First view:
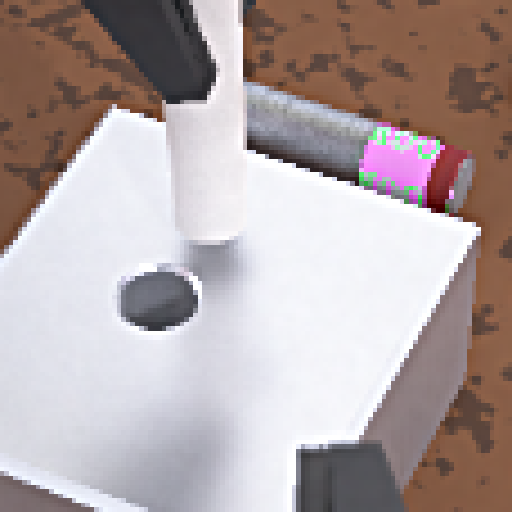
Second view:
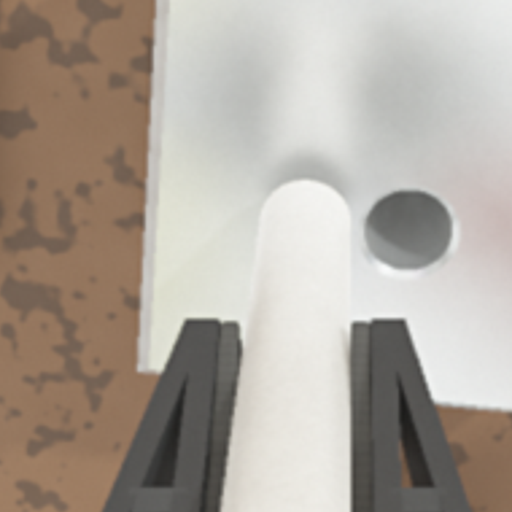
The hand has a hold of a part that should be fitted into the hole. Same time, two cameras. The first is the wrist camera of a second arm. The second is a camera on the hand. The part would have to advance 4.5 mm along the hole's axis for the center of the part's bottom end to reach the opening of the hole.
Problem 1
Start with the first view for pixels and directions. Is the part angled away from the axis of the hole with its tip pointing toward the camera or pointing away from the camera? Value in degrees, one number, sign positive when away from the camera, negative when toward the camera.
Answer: 0

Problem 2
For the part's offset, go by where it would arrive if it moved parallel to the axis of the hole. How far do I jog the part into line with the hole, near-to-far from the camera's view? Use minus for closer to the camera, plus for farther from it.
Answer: -9.5 mm

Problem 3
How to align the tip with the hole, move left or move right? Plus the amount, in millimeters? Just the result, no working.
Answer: Left, 7.7 mm

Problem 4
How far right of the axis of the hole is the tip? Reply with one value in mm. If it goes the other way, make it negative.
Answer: +7.7

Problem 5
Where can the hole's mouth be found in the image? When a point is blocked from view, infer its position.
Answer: x=157, y=296

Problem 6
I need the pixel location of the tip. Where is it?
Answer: x=210, y=215

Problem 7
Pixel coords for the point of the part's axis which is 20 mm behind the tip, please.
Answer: x=203, y=100

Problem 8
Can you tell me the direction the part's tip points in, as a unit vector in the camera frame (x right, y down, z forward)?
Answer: [0.04, 0.56, 0.83]

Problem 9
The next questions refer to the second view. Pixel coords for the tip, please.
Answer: x=305, y=222

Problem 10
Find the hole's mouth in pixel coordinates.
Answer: x=408, y=233

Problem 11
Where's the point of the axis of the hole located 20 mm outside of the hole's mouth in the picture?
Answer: x=415, y=317

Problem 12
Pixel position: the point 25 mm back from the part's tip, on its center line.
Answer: x=298, y=333

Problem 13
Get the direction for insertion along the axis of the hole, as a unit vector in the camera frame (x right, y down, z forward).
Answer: [0.00, -0.54, 0.84]

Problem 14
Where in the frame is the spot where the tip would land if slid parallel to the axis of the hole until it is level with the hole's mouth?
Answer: x=306, y=206

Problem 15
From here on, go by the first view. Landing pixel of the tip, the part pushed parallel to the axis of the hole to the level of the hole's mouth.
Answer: x=211, y=238
